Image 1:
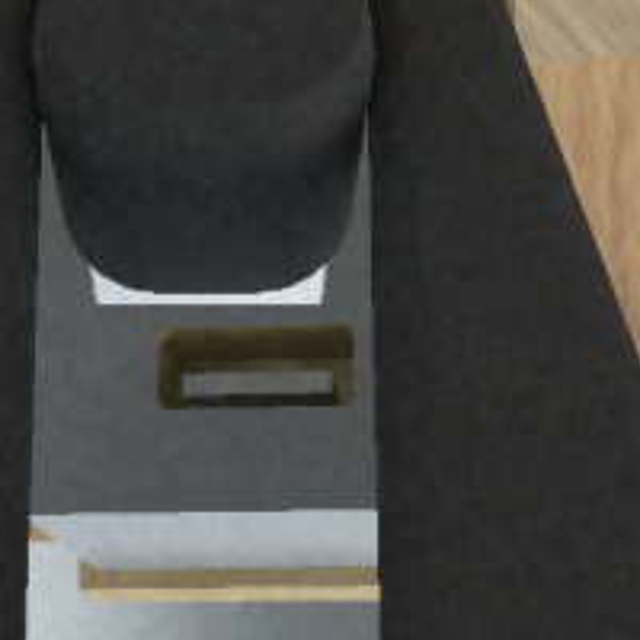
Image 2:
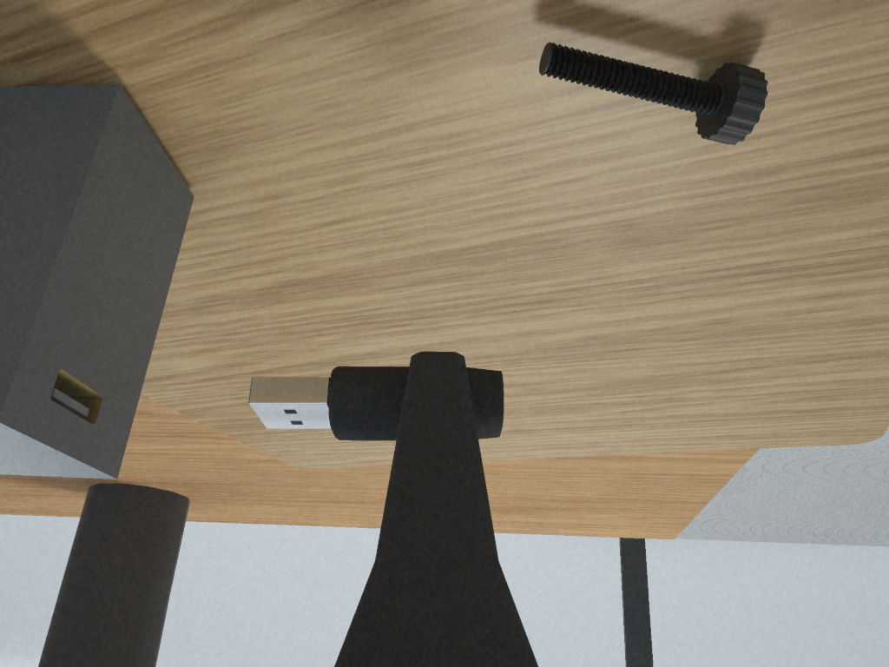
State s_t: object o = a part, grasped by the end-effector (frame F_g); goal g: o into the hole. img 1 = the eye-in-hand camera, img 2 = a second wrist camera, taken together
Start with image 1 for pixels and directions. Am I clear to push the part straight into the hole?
No. Tilt the part's tail end 5° left and 3° down in the image, pivoting on its tip. Then push it straight in.
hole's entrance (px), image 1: [255, 366]
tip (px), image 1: [209, 263]
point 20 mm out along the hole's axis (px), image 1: [226, 303]
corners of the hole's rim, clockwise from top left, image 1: [157, 328], [352, 324], [354, 405], [157, 409]
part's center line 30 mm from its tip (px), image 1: [204, 66]
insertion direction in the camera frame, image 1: [0.09, 0.38, 0.92]
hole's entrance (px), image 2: [78, 398]
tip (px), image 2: [258, 403]
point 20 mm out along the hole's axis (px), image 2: [196, 401]
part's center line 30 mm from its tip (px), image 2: [448, 404]
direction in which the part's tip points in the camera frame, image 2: [-1.00, -0.01, -0.01]
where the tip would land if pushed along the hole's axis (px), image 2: [78, 397]
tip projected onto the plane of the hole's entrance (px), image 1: [256, 366]
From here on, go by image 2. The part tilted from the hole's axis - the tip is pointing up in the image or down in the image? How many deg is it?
down, 2°
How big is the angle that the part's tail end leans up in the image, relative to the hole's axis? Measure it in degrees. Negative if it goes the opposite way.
2
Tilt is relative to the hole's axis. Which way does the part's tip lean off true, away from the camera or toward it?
Toward
